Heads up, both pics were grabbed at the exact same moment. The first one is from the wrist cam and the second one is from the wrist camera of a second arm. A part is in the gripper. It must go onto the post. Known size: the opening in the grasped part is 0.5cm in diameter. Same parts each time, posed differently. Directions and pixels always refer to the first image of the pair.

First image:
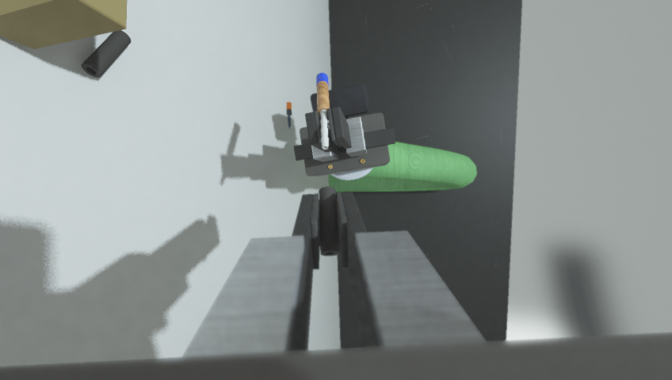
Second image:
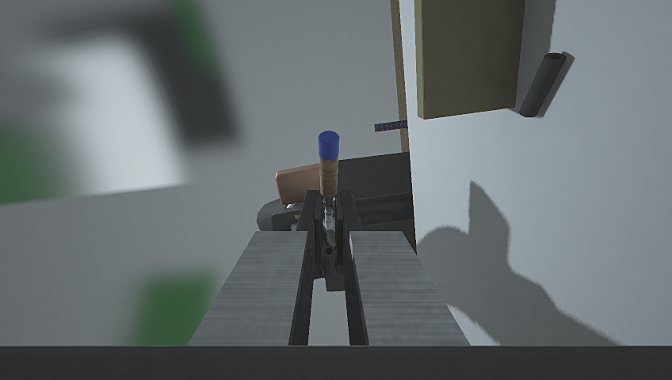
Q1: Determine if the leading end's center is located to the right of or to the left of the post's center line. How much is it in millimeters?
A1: 0.0 mm
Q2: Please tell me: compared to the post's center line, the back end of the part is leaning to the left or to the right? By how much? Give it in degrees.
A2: 0.0 degrees
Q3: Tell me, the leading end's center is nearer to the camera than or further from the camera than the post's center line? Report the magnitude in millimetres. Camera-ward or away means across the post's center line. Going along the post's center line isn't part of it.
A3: 0.0 mm
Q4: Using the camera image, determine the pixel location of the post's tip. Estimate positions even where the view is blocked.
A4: (325, 147)

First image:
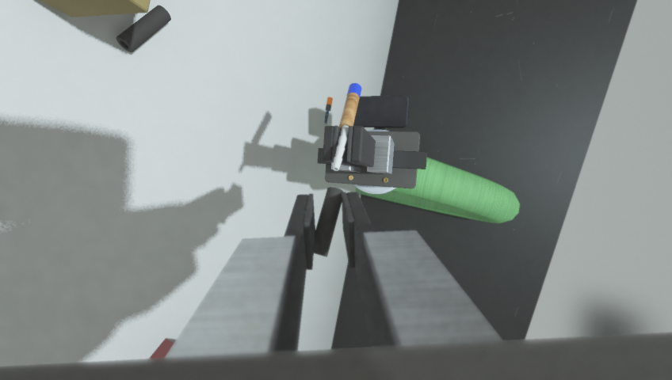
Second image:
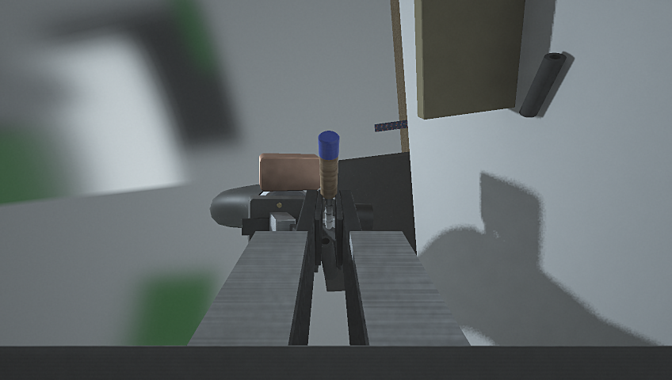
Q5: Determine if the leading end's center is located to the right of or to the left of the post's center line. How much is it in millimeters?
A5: right, 2.8 mm
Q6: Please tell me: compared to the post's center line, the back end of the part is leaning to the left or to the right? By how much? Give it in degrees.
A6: left, 2.3 degrees
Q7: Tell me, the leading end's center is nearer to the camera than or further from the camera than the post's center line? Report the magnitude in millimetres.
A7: further, 2.2 mm
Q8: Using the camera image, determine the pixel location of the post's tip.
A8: (335, 169)

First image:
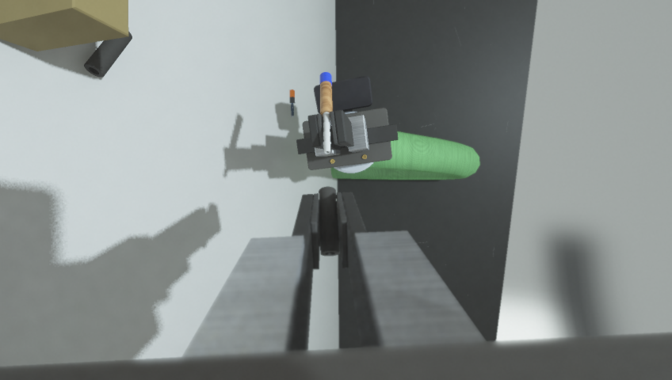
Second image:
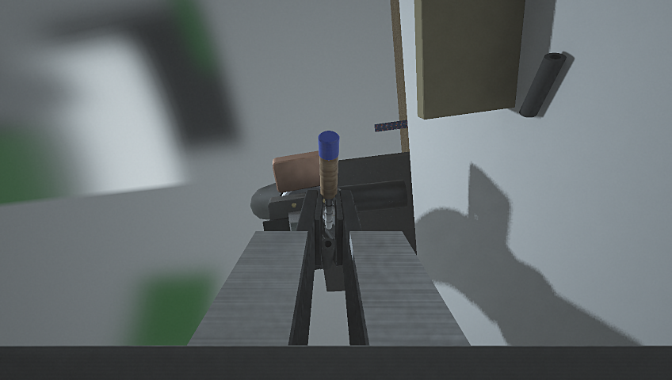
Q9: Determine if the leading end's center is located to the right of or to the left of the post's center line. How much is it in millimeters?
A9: left, 0.4 mm
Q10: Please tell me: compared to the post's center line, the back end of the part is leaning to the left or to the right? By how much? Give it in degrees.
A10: right, 1.4 degrees
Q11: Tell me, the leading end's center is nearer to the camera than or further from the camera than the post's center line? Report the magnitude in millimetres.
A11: nearer, 4.6 mm
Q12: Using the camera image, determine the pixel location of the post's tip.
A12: (327, 152)

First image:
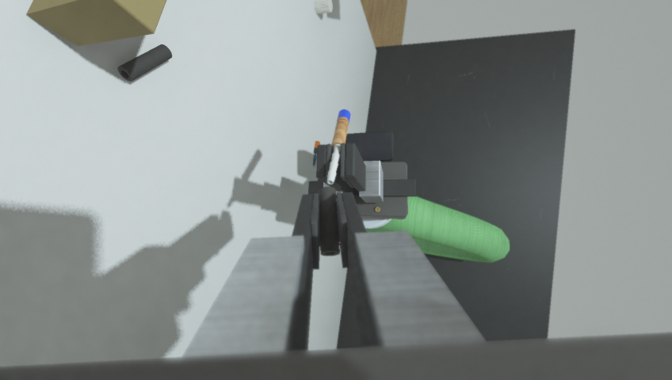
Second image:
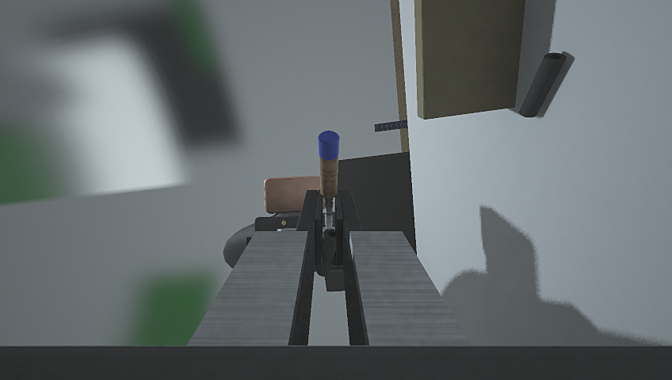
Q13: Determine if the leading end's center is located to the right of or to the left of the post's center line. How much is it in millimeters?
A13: left, 0.7 mm
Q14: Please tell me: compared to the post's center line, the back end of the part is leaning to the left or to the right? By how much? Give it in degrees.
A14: right, 12.8 degrees
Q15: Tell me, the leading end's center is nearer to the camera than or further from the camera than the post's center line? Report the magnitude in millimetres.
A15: further, 3.0 mm
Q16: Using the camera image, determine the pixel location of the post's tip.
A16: (330, 182)
